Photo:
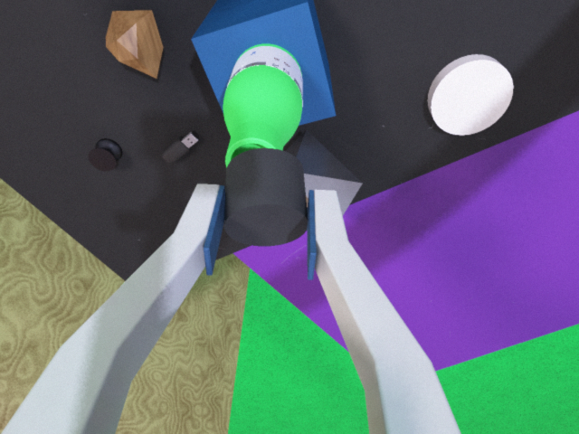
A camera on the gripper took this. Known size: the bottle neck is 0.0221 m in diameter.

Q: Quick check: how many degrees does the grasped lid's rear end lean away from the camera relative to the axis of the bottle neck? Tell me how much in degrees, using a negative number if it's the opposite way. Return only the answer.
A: 18

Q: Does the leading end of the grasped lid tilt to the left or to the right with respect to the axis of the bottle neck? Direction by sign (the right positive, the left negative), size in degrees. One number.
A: -8

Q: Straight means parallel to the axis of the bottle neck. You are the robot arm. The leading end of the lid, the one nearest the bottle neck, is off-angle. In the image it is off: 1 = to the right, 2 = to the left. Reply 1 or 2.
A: 2

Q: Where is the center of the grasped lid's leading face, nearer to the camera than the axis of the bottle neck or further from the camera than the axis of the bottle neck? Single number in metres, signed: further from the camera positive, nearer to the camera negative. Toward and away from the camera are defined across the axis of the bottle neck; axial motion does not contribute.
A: -0.0069

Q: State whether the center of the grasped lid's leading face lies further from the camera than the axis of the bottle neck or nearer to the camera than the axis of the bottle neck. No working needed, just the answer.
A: nearer
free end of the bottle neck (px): (253, 163)
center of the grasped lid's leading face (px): (265, 172)
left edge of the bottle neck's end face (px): (226, 159)
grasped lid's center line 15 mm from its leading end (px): (266, 208)
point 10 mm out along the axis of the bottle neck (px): (251, 178)
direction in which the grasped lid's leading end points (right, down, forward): [-0.06, -0.85, 0.52]
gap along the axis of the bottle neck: 0.0154 m
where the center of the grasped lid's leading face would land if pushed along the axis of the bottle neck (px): (267, 150)
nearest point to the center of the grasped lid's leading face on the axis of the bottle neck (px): (249, 186)
